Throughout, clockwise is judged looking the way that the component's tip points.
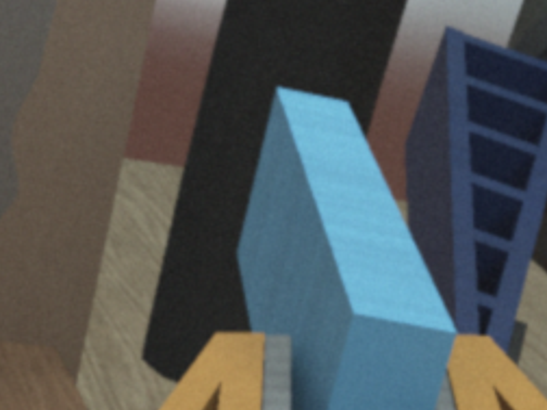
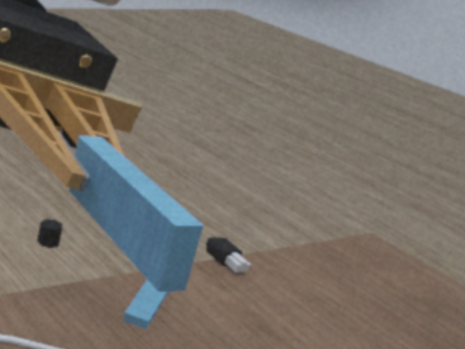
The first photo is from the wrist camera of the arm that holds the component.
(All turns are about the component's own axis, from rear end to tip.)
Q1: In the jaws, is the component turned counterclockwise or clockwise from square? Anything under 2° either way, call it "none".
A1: clockwise

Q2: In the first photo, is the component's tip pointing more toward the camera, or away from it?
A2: away
